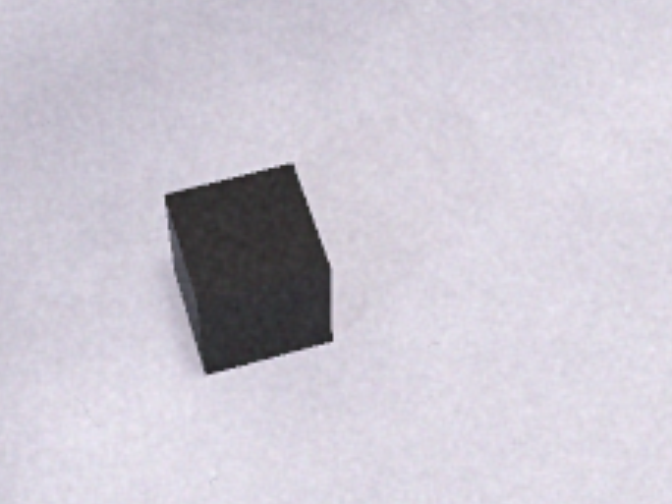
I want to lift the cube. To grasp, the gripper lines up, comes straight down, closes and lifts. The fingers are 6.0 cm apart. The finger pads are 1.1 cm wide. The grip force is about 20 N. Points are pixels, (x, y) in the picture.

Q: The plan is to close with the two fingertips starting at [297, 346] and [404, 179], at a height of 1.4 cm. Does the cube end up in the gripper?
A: No.
